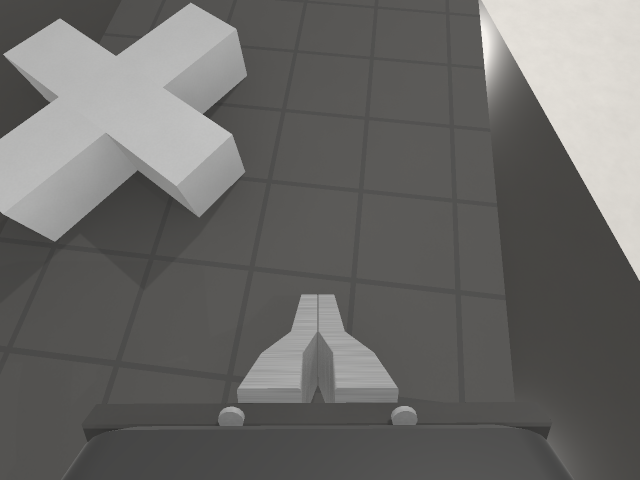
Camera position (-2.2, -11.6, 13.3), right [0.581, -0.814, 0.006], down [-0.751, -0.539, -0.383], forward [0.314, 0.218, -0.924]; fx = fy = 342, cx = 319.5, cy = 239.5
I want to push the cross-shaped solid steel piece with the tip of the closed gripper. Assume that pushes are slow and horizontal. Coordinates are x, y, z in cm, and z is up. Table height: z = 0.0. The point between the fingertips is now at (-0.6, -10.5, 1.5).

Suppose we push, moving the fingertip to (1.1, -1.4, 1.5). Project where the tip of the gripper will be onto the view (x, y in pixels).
(165, 155)

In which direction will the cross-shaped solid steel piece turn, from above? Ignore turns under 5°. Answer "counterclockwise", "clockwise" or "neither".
neither
